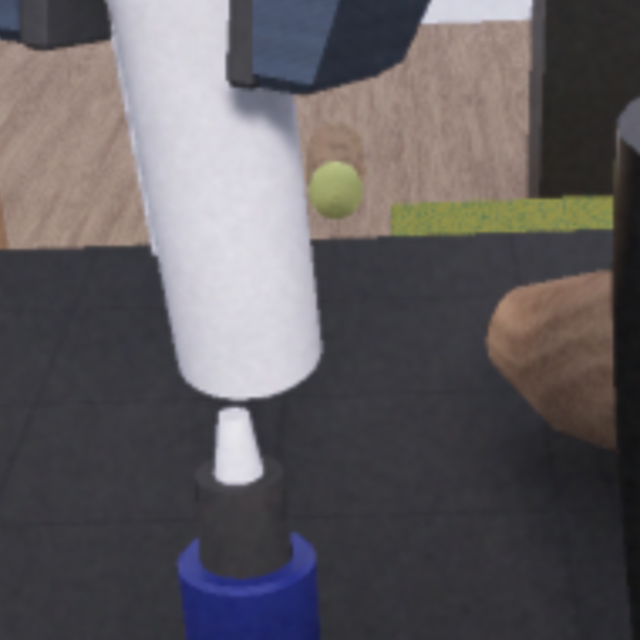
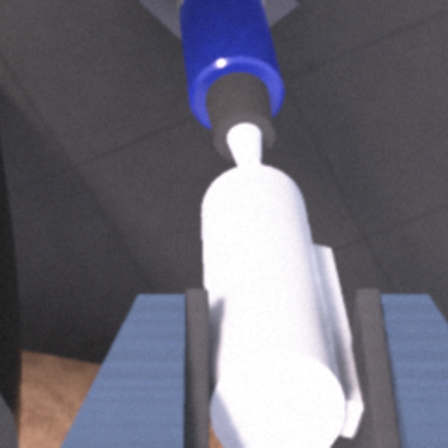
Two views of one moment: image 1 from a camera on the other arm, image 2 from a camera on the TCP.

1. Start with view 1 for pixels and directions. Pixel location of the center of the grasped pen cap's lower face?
(250, 355)

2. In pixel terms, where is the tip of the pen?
(233, 414)

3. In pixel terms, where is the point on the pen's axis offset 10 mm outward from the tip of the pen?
(224, 312)

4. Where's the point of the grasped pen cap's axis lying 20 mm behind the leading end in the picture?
(221, 161)

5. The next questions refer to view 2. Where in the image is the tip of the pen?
(249, 166)

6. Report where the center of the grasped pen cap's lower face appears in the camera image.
(253, 211)

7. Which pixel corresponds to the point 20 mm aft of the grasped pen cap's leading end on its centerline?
(263, 294)

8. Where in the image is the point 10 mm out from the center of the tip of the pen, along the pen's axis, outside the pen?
(259, 217)

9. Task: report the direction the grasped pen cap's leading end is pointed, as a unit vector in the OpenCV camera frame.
[-0.02, -0.24, 0.97]

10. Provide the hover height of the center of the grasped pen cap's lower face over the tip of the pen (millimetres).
4.2 mm

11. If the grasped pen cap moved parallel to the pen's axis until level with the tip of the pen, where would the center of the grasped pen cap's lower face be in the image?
(249, 190)

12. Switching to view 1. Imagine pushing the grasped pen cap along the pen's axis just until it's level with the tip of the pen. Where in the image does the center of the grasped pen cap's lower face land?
(253, 397)

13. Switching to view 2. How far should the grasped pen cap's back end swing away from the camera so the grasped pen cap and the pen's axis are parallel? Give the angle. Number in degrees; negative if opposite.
13

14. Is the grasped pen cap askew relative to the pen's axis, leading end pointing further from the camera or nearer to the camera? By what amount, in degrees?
further, 13 degrees

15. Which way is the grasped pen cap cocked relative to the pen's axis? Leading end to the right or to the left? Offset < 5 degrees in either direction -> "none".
none

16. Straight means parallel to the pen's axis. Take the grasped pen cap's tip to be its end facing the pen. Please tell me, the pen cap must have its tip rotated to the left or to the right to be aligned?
To the left.

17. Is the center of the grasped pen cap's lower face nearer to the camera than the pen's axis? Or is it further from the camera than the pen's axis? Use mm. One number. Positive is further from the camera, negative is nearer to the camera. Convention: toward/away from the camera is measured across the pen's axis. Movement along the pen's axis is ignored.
4.1

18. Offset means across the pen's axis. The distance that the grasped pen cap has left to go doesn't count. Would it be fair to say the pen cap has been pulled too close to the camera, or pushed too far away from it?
pushed
